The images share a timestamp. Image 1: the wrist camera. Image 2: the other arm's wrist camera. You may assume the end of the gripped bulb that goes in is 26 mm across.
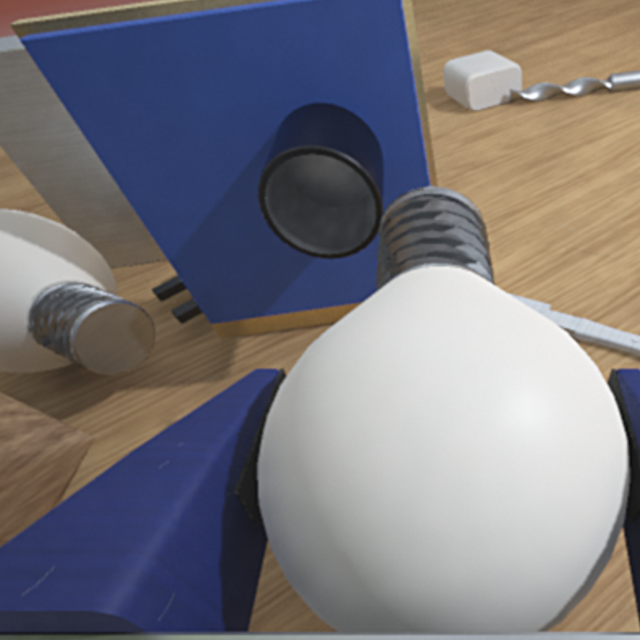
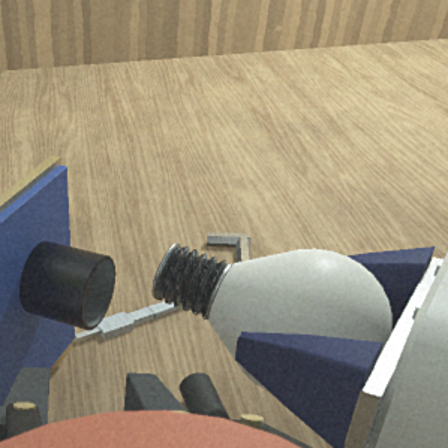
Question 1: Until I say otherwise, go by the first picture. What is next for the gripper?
Swing the gripped bulb's back end 7.9 degrees towards the camera, pivoting on its leading end. Move the gripped bulb 27.2 mm left and 6.1 mm away from the camera. Then slide it straight in.

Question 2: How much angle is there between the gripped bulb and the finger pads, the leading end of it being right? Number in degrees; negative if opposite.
-4.5

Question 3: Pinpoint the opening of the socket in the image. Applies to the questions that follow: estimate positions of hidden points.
(322,208)

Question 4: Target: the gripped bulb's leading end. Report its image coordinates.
(432,231)

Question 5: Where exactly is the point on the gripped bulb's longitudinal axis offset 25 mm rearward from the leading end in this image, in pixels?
(437,309)

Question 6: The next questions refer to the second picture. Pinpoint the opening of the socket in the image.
(99,293)

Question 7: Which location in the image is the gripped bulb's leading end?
(164,270)

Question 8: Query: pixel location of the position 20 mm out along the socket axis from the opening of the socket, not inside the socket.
(145,306)

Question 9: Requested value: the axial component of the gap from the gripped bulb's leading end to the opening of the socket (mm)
16.7

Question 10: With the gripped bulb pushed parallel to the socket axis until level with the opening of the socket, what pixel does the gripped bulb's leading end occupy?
(128,261)

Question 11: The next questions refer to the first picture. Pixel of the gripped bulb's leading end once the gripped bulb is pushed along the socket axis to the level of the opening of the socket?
(428,197)
